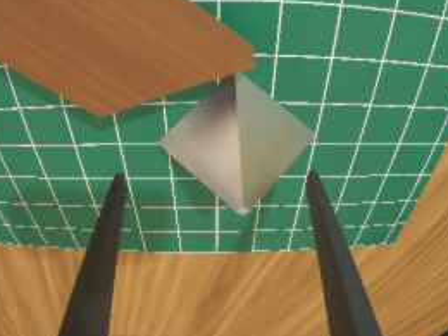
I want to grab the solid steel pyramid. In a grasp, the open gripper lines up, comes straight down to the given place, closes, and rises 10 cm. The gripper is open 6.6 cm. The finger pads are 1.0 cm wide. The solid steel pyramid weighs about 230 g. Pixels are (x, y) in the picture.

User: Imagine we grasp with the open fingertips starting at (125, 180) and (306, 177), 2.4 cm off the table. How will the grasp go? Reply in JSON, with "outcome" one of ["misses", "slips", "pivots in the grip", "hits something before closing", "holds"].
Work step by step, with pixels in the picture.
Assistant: Way in: clear.
The fingers overlap it by 1.4 cm from their tips.
They meet a corner or a slope.
That's too steep for friction to hold.
Answer: {"outcome": "slips"}
